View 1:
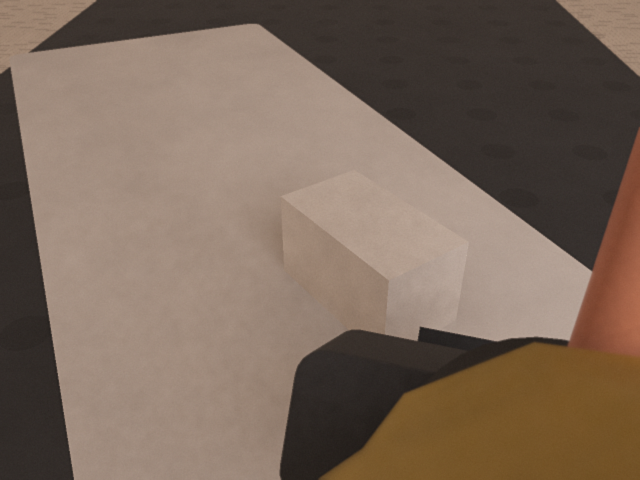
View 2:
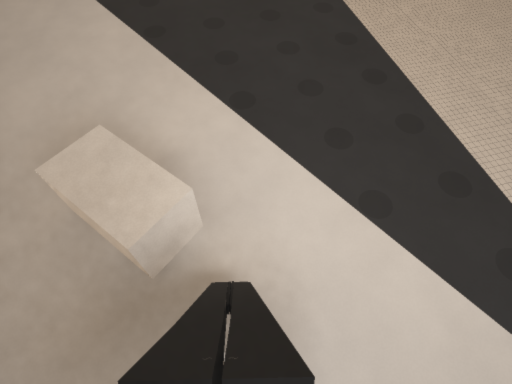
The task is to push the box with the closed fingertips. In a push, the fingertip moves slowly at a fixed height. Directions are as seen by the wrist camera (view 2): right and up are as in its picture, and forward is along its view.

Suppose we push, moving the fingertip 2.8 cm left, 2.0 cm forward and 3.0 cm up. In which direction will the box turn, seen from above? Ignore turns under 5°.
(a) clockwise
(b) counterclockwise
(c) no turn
b
